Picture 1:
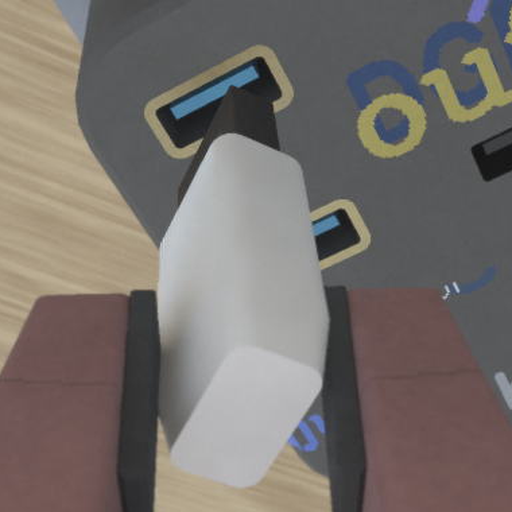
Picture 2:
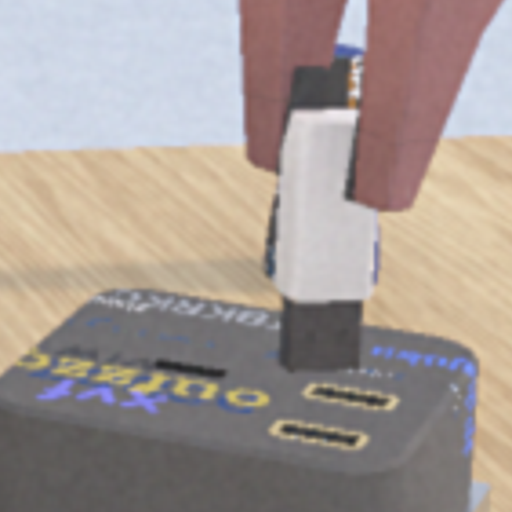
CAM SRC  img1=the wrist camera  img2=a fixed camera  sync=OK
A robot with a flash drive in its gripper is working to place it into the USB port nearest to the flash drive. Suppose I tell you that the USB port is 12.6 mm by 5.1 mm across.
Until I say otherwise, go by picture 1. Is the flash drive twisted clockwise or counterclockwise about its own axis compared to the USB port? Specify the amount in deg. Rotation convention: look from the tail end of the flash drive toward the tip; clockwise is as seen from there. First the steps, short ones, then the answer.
Across its tip, its midline runs from (202, 137) to (245, 156)
Matched to the USB port, that would run from (213, 127) to (235, 165)
So it's rolled about 36° counterclockwise
Answer: counterclockwise, 36 deg
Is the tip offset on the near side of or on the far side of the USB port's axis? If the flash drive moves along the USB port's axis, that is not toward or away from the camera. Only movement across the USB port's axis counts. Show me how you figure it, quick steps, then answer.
Picture 1: tip at (224, 147), USB port at (218, 103)
Picture 2: tip at (318, 366), USB port at (318, 434)
Let g be the gap along the axis, d the offset away from picture 1's camera, and s the offset to the right in picture 1
s ≈ 0.3 mm
In picture 1 it looks 4.0 mm out along the axis: 0.41 g + 0.91 d = 4.0
In picture 2 it looks 10.5 mm out along the axis: 0.94 g + 0.27 d + 0.21 s = 10.5
Solving: g = 11.3 mm, d = -0.7 mm
Answer: near side
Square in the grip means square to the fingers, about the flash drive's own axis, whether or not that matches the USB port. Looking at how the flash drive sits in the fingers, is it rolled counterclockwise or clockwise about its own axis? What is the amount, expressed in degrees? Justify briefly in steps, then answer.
Across its tip, its midline runs from (202, 137) to (245, 156)
Square in the fingers, that would run from (200, 147) to (248, 146)
So it's rolled about 27° clockwise
Answer: clockwise, 27 deg
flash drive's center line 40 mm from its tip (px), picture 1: (244, 417)
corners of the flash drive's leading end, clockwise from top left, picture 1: (230, 82), (274, 102), (218, 206), (176, 189)
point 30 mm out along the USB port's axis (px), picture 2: (329, 250)
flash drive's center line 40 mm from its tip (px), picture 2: (332, 118)
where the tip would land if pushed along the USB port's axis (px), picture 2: (314, 435)
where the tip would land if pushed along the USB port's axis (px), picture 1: (220, 96)
